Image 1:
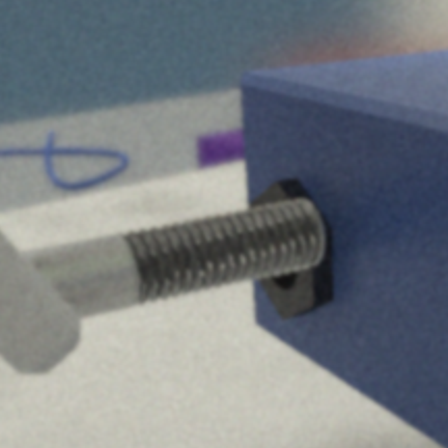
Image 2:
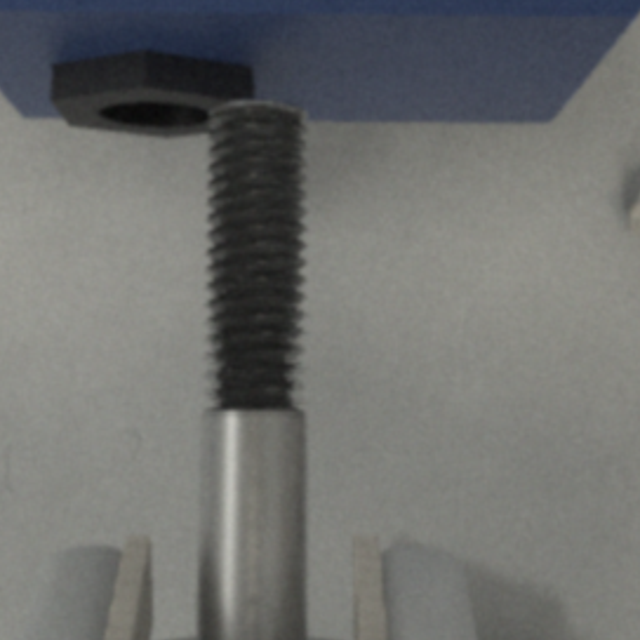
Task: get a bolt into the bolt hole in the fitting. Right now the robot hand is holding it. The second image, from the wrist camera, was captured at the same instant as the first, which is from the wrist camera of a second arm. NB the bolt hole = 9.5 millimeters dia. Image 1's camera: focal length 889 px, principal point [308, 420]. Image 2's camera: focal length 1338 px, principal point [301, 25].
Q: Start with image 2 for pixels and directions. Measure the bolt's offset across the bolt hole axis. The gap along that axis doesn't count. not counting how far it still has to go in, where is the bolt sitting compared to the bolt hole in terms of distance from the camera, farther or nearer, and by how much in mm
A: nearer, 5.5 mm
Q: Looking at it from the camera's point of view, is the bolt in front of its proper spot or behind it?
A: front
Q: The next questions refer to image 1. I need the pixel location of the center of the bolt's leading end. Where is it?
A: [308, 232]
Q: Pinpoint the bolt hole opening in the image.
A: [279, 253]
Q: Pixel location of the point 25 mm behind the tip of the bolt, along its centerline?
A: [104, 275]
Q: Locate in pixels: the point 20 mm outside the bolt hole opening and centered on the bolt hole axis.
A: [130, 285]
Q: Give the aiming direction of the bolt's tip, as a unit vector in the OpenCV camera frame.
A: [0.85, -0.27, 0.45]
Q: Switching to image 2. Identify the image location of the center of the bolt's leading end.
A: [258, 110]
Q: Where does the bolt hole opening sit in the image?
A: [156, 115]
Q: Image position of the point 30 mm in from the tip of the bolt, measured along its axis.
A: [252, 518]
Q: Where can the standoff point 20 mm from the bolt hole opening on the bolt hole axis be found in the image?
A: [145, 367]
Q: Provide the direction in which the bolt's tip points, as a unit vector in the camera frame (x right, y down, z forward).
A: [0.00, -0.96, 0.29]
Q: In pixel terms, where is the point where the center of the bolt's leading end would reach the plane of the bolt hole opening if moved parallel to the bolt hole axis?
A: [258, 102]
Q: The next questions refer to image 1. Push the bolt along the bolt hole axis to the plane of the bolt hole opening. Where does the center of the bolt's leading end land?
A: [313, 231]
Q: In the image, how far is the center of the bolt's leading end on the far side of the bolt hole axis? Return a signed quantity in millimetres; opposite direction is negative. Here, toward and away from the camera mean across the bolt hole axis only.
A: -9.7
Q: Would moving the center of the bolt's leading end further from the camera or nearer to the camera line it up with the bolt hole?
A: further
